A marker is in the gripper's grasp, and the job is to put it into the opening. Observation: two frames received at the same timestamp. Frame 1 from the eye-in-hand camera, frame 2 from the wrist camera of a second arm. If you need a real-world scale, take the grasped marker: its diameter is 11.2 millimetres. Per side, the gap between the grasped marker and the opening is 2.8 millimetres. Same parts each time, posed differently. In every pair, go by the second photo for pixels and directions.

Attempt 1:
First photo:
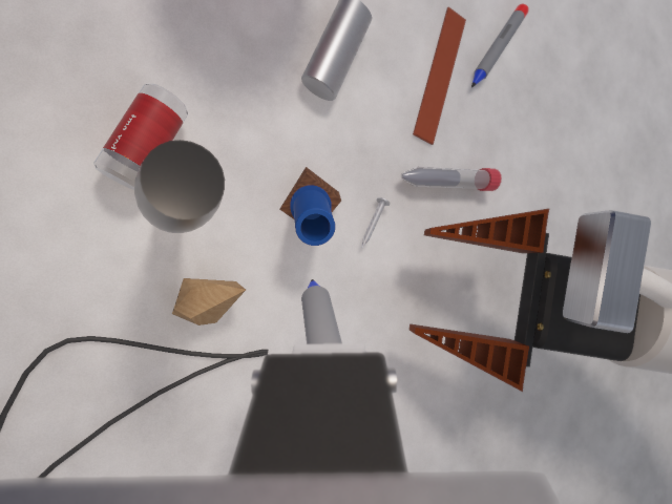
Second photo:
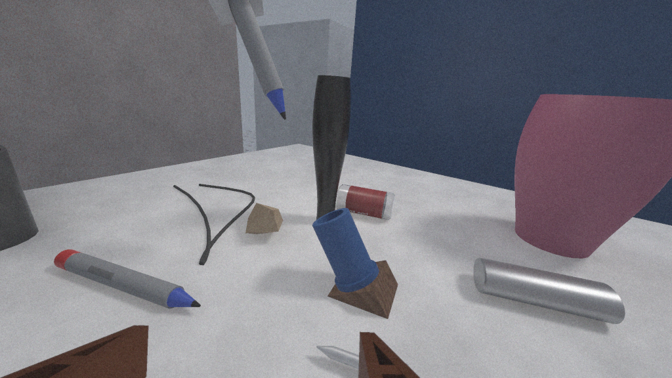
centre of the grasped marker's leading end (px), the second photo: (285, 119)
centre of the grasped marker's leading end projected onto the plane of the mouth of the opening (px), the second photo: (328, 214)
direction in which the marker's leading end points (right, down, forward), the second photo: [0.36, 0.92, 0.14]
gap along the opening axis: 60.8 mm

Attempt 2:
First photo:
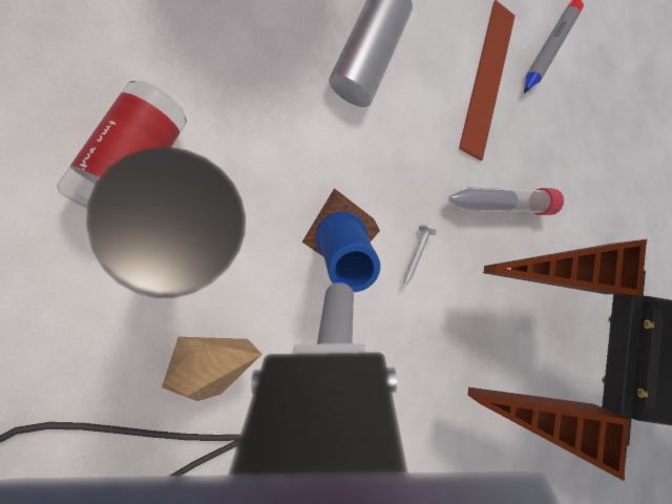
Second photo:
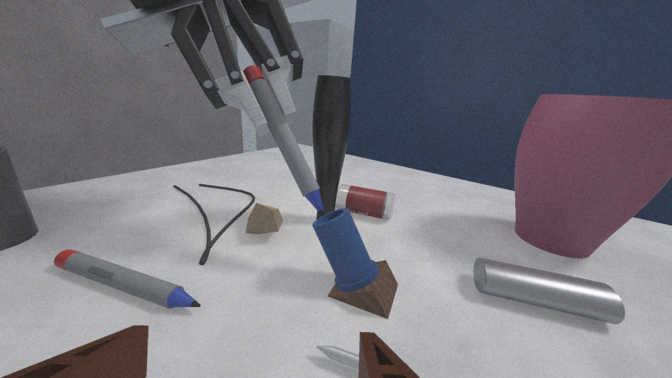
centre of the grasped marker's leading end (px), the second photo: (323, 216)
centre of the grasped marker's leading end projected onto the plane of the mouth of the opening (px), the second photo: (324, 217)
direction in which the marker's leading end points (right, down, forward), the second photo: [0.45, 0.89, -0.05]
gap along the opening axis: 0.7 mm
